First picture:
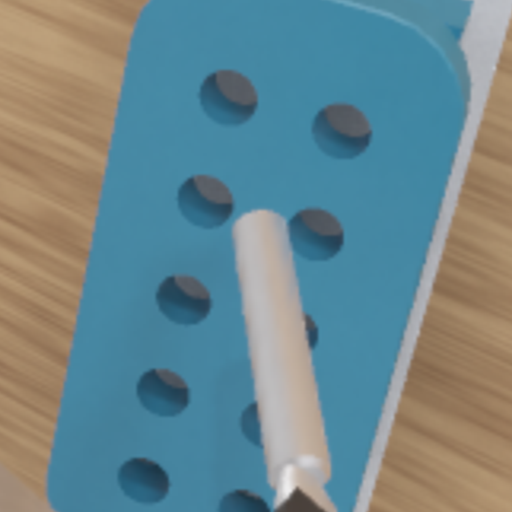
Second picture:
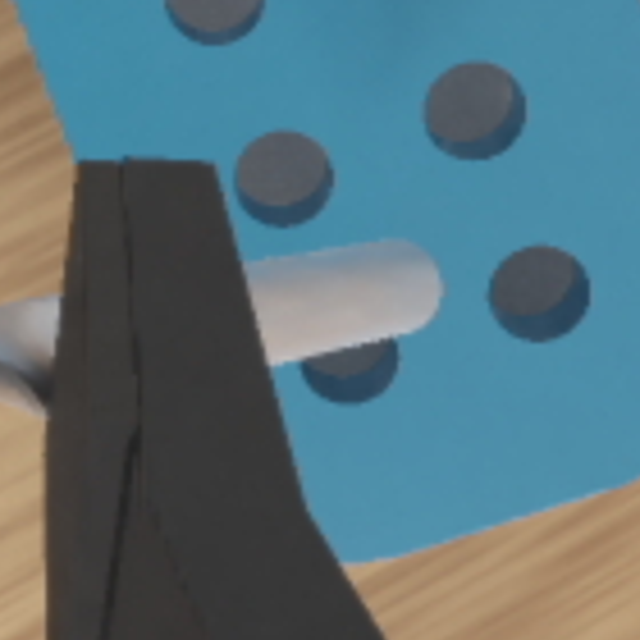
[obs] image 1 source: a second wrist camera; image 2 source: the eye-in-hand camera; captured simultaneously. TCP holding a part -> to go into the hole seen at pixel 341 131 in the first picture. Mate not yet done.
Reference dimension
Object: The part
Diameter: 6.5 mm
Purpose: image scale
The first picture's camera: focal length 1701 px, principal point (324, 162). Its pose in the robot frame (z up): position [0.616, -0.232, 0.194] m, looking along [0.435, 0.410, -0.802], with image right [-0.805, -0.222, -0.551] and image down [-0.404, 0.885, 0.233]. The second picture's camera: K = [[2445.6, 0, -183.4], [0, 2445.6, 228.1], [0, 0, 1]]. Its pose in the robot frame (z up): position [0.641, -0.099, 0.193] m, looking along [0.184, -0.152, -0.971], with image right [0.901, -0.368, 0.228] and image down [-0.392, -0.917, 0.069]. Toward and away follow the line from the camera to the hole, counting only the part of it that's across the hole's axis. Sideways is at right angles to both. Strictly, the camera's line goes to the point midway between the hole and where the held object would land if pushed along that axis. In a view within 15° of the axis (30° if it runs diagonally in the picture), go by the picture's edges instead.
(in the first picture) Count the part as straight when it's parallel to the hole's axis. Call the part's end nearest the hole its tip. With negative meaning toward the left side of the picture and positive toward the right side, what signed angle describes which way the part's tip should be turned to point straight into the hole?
+26.9°
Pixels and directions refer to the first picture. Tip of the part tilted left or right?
Left
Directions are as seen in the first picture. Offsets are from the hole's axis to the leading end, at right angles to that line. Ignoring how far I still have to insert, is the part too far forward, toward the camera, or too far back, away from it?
It's too far back.
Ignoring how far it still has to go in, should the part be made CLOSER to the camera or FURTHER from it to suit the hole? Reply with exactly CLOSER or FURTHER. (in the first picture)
CLOSER
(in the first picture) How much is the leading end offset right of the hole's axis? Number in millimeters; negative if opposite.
-3.2
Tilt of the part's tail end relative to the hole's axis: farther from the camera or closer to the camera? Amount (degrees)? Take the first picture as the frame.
11.9° farther
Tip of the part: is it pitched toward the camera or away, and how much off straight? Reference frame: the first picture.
Toward, 11.9°
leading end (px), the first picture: (259, 226)
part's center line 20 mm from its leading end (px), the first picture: (280, 358)
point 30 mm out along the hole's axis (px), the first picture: (288, 231)
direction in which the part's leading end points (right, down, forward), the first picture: [-0.14, -0.69, 0.71]
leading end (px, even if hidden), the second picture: (398, 285)
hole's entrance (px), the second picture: (348, 357)
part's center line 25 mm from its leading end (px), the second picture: (232, 319)
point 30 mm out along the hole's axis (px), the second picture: (382, 484)
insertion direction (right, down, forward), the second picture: [0.14, -0.22, 0.97]
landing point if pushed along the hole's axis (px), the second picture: (380, 237)
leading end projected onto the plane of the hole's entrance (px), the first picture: (287, 176)
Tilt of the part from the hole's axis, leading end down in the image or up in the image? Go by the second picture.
down
